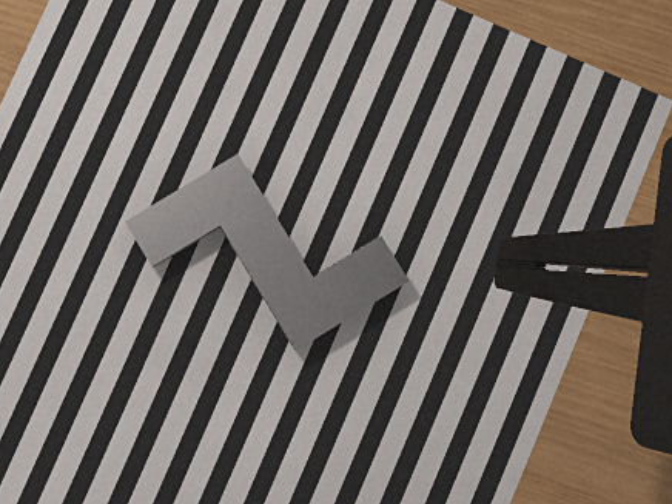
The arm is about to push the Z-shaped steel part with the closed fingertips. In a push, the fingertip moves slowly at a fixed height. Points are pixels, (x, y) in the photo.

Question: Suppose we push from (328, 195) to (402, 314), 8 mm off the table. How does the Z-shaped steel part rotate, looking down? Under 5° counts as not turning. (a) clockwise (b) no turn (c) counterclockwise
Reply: a
